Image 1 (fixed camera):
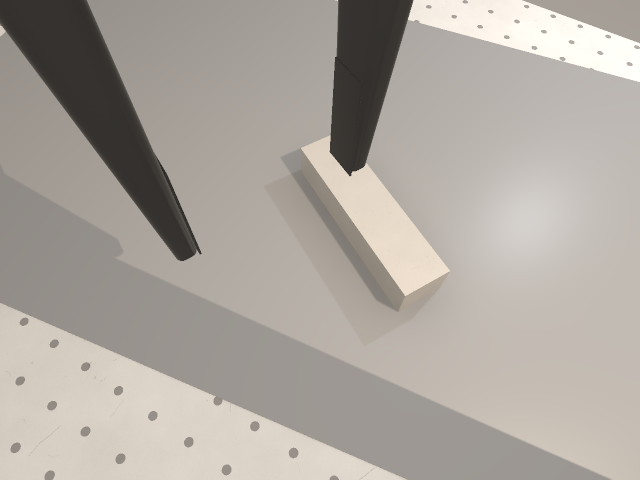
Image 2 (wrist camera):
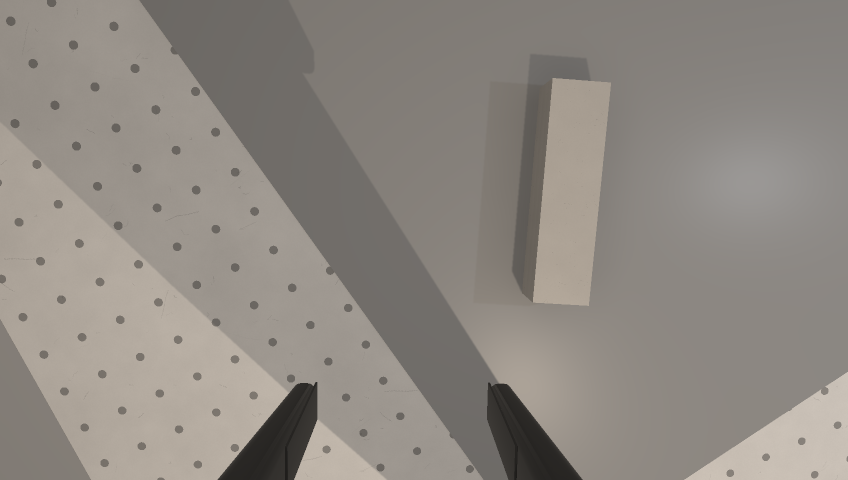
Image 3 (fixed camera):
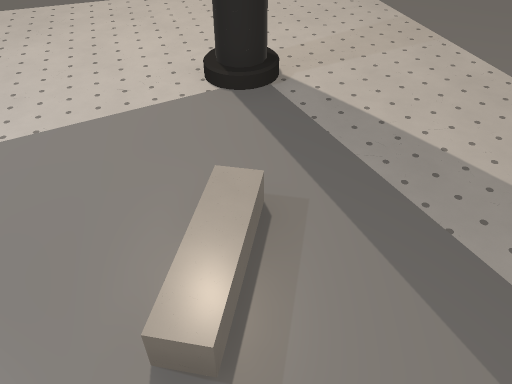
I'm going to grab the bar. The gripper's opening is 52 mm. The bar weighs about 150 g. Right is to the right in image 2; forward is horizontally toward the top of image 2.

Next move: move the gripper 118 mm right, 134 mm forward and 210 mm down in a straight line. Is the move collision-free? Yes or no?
No
